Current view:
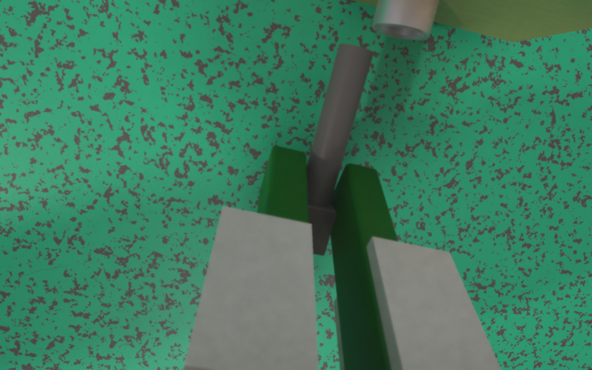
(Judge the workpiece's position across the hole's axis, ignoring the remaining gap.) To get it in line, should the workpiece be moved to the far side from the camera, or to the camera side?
To the camera side, 3 mm.
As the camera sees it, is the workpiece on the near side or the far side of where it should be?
the far side
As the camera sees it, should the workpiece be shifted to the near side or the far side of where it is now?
the near side
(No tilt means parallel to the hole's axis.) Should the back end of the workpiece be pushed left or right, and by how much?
Right, 2°
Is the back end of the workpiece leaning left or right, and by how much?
Left, 2°
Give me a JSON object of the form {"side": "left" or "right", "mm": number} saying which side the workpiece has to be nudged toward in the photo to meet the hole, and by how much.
{"side": "right", "mm": 12}
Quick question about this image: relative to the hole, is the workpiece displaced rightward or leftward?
It's displaced leftward.
